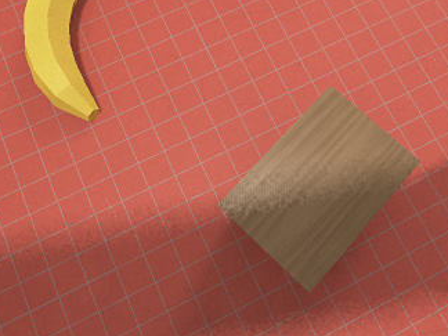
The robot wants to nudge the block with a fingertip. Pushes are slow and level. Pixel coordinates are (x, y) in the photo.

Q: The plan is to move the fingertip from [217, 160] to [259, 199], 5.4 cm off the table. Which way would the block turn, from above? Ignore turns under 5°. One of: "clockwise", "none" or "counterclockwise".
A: counterclockwise
